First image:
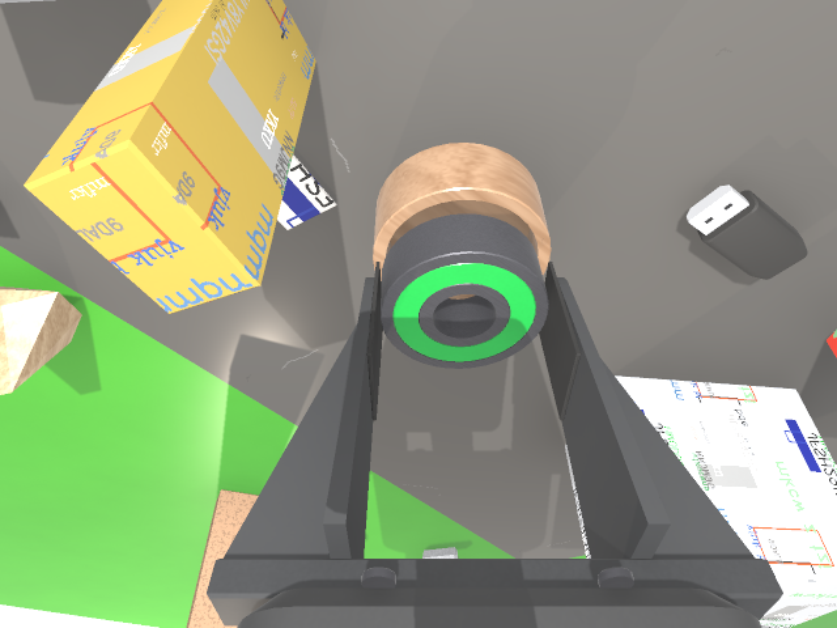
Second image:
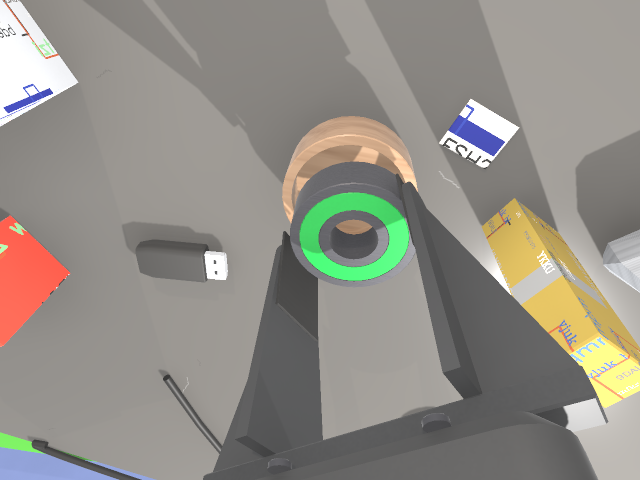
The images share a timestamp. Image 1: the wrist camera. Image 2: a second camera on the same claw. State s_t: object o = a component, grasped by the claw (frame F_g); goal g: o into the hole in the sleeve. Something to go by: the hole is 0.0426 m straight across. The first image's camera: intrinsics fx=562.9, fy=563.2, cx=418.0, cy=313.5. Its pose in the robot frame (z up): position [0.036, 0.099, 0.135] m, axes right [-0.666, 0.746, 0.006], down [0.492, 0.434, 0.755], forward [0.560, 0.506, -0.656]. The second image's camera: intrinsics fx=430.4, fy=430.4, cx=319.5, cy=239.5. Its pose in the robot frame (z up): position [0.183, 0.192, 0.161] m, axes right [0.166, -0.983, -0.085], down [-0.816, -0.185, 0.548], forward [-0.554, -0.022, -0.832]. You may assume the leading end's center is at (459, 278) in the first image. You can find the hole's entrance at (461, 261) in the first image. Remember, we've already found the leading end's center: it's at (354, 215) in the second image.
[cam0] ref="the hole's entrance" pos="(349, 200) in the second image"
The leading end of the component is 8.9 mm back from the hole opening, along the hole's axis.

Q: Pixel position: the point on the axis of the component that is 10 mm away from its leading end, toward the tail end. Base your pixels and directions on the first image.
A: (462, 304)

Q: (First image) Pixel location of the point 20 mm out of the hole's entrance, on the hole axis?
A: (465, 315)

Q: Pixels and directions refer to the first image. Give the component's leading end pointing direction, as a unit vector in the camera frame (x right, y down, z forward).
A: [-0.02, -0.72, 0.69]

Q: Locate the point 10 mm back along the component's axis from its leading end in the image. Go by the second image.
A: (353, 232)

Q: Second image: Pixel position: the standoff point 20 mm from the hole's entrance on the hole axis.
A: (347, 229)

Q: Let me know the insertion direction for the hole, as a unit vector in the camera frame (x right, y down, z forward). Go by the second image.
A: [0.08, -0.55, 0.83]

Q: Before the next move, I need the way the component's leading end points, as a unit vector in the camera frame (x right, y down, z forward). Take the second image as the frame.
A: [0.07, -0.59, 0.80]

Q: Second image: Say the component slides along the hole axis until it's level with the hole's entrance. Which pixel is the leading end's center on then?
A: (354, 203)

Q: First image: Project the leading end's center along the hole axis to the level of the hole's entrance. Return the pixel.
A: (458, 255)

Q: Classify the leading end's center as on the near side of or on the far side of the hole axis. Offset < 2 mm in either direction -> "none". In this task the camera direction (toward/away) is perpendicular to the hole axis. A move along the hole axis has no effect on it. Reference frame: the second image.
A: none

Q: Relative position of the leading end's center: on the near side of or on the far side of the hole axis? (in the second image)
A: far side

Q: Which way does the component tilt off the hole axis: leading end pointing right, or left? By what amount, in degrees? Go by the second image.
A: 1° left

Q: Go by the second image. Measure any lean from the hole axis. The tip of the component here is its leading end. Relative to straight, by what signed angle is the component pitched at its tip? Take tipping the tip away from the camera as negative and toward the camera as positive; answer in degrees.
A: +3°

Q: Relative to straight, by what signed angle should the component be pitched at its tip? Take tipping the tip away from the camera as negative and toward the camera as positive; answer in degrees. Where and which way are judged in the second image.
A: -3°
